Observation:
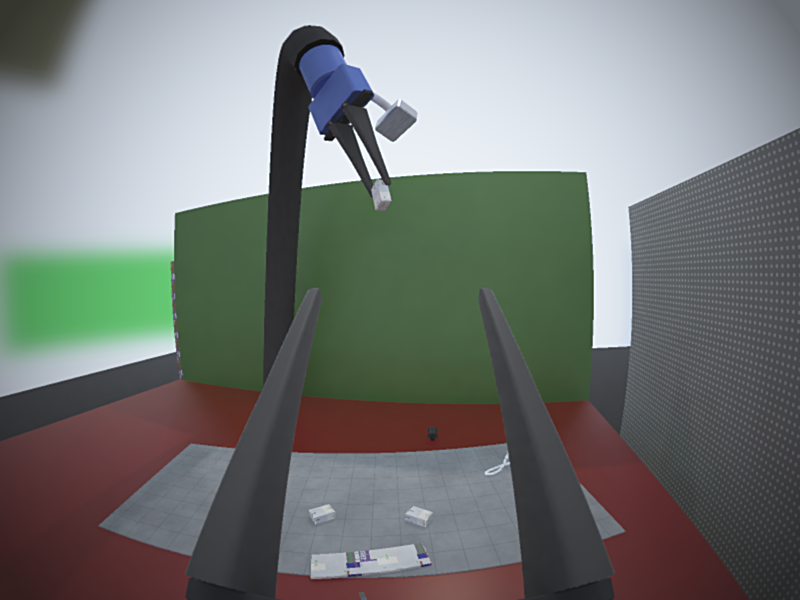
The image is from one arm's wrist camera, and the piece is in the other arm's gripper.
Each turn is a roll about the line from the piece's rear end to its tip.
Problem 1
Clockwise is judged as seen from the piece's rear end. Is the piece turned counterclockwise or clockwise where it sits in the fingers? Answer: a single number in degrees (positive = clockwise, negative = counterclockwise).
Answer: +17.6
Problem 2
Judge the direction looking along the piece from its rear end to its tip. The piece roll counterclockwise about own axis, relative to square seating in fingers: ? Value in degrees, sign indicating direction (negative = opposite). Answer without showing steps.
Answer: -17.6
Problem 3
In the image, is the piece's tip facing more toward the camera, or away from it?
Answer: Toward
